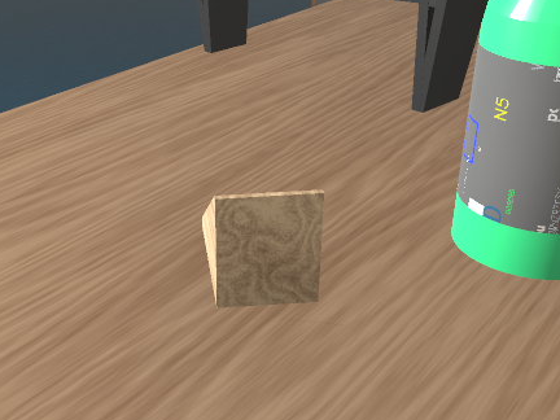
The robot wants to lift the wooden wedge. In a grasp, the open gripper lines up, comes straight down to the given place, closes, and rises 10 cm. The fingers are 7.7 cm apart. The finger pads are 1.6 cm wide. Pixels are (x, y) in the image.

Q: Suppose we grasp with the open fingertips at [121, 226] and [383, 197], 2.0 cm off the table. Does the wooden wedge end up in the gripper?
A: Yes.
